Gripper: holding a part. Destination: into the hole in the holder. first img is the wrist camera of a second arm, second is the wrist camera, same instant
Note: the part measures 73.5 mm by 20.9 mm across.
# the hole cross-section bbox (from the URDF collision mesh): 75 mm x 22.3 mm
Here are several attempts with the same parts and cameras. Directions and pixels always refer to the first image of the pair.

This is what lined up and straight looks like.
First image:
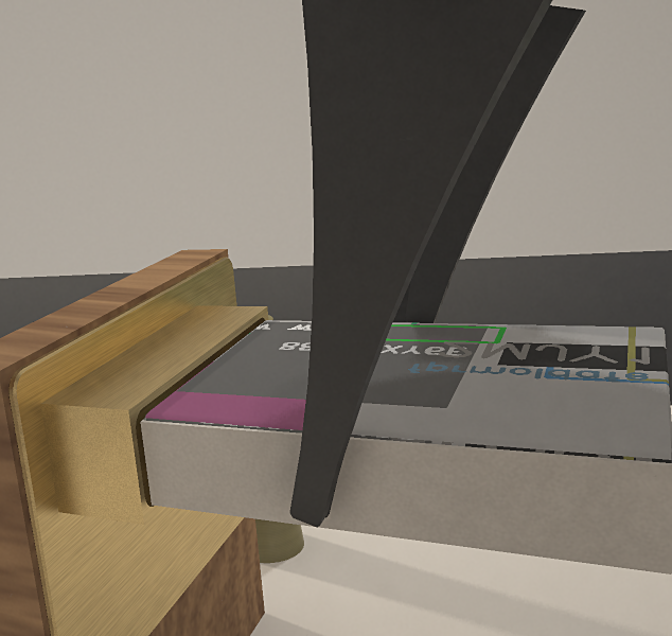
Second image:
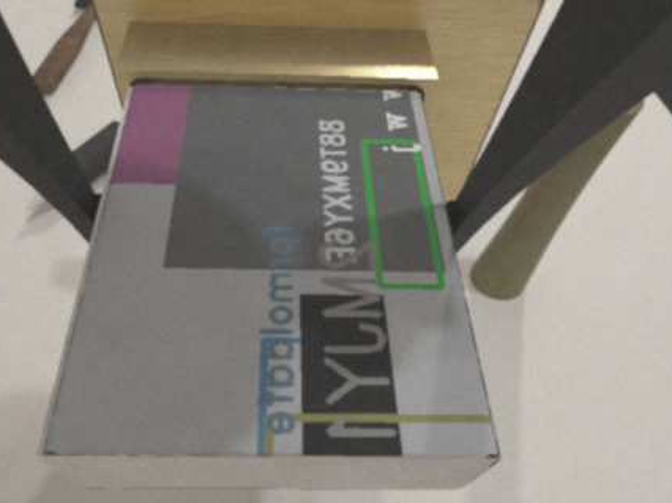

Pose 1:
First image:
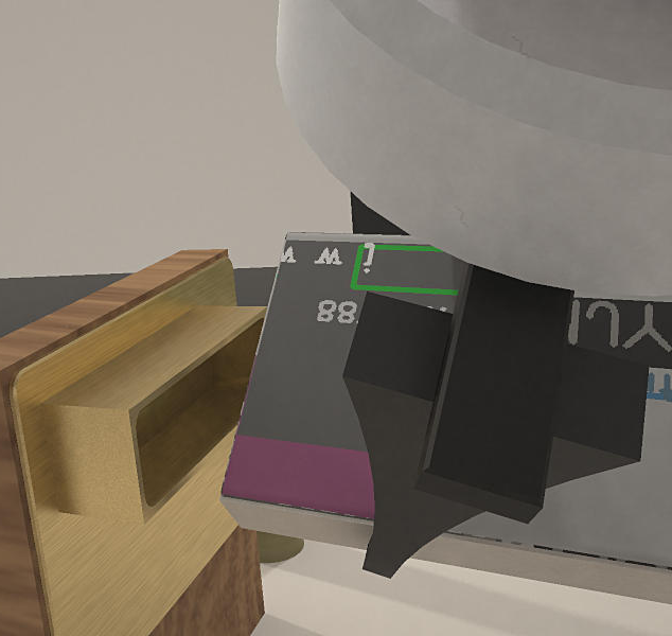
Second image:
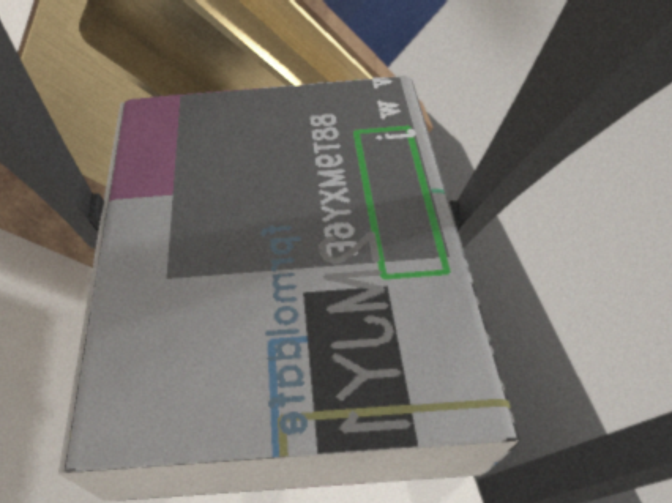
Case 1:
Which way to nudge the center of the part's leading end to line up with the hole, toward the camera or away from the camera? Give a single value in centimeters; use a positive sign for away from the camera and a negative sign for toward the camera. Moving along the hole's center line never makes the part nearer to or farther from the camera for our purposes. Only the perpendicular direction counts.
-0.8

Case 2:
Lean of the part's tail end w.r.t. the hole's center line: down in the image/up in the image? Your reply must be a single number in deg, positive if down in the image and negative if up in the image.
3

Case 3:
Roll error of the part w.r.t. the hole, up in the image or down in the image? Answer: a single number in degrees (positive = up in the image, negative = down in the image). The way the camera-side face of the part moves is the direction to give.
-43
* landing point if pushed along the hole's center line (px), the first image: [228, 370]
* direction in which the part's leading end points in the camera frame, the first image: [-0.91, -0.07, 0.42]
